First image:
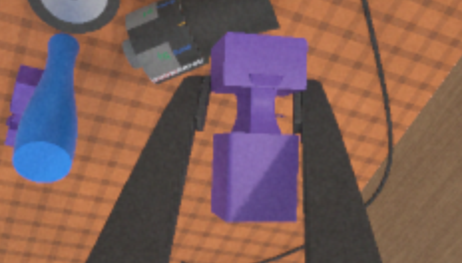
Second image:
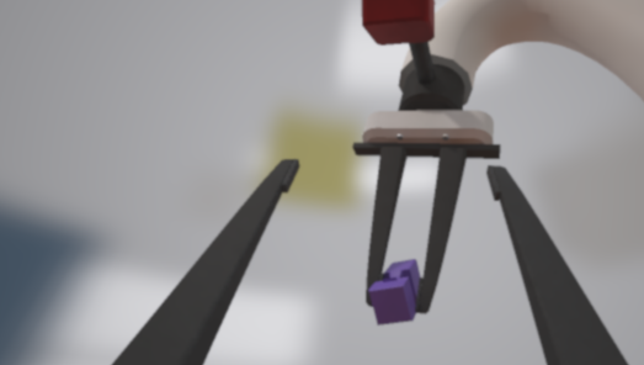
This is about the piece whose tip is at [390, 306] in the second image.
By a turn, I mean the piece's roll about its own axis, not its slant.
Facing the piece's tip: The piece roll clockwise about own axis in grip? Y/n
No
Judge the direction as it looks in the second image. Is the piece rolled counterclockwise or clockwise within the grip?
Counterclockwise
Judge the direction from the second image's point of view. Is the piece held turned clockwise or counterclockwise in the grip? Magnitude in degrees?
Counterclockwise, 15°
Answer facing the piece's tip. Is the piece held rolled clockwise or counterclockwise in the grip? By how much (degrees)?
Counterclockwise, 15°
